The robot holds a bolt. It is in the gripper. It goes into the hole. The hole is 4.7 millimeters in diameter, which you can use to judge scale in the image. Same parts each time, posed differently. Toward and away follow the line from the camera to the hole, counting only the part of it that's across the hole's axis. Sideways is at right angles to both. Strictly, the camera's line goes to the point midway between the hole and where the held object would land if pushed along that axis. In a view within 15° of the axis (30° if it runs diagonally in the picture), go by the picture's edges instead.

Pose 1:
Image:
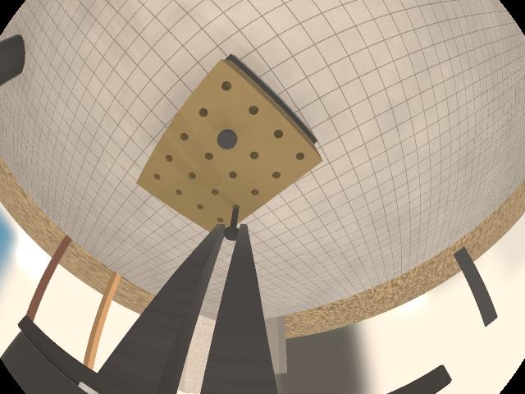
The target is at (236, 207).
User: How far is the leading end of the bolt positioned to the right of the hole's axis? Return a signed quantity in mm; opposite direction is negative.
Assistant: 0.0
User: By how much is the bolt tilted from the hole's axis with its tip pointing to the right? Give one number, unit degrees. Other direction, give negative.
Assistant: 0
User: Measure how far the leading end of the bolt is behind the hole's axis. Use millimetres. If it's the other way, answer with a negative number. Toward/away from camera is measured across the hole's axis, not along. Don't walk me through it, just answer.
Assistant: 0.0
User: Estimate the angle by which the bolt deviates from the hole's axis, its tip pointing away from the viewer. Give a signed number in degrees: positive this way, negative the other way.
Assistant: 0
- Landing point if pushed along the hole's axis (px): (236, 207)
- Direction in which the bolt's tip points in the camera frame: [0.00, -0.63, 0.78]

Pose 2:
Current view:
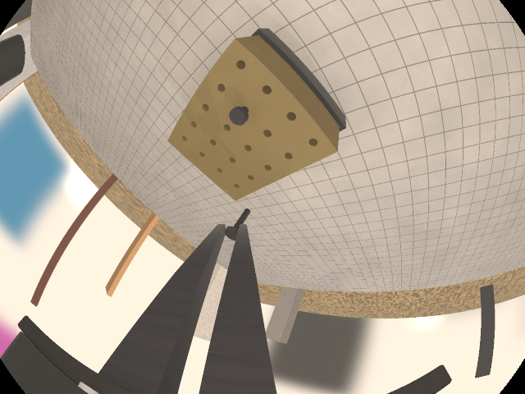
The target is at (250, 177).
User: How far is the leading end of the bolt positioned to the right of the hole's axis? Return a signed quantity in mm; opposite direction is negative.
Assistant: 8.6
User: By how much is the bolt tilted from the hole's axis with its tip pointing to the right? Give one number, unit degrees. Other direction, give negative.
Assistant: 6
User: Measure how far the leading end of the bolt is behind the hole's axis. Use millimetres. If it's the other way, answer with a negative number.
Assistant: 3.0
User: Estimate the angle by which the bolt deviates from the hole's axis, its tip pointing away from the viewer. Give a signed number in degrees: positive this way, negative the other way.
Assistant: 5
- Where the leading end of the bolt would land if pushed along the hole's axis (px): (260, 185)
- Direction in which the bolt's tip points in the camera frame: [0.40, -0.63, 0.67]

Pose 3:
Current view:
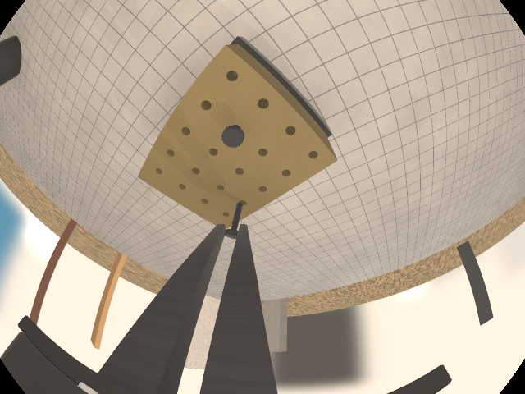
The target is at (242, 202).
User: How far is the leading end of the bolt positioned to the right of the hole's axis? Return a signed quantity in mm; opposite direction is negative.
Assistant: -1.5
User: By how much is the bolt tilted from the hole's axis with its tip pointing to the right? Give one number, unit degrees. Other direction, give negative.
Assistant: 4
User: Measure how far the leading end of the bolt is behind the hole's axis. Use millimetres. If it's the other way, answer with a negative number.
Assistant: -1.0
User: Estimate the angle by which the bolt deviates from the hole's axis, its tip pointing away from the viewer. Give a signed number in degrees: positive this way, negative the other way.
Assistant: -19
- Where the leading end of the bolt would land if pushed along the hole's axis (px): (240, 201)
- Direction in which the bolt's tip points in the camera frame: [0.17, -0.89, 0.43]

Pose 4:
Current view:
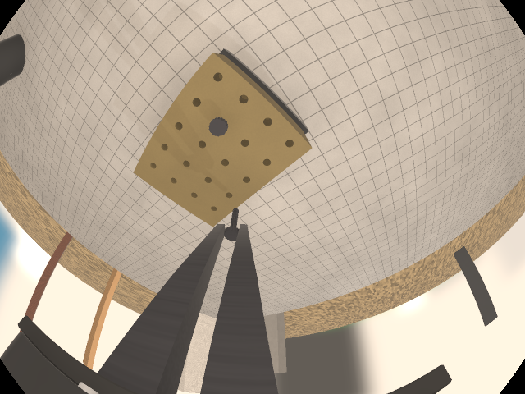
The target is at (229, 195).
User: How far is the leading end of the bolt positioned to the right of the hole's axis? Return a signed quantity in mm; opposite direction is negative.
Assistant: 6.2
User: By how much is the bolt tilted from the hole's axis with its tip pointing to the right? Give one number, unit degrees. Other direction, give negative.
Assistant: 0
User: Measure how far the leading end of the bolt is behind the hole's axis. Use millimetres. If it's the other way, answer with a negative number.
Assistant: 3.0
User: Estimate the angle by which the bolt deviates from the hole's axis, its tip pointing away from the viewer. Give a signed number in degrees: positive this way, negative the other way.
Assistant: 0
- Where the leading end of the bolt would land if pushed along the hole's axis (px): (237, 200)
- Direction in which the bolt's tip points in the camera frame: [0.00, -0.63, 0.78]

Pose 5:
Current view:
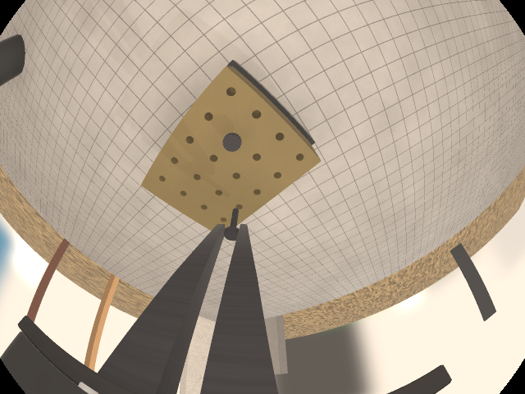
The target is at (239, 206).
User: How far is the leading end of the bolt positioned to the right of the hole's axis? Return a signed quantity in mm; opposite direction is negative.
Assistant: -2.0
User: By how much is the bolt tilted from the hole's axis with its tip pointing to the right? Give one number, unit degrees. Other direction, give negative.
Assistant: 2
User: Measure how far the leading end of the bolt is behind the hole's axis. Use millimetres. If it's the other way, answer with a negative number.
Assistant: -3.3
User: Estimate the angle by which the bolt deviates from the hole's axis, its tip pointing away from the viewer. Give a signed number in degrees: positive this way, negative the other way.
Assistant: -1
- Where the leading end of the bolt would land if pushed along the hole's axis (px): (236, 203)
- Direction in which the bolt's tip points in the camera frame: [0.00, -0.63, 0.78]

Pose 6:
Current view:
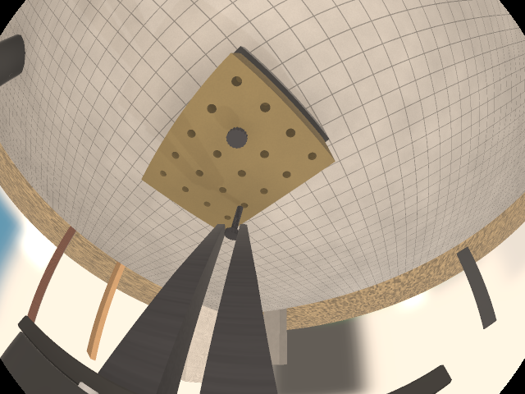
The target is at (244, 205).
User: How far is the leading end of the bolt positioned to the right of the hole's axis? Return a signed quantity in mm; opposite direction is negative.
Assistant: -2.4
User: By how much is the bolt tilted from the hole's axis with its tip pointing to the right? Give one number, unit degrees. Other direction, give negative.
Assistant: 6
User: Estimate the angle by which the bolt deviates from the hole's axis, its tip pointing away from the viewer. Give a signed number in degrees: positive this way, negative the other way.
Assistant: -8
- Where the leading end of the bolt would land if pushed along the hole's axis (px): (240, 205)
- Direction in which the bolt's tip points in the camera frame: [0.16, -0.74, 0.65]
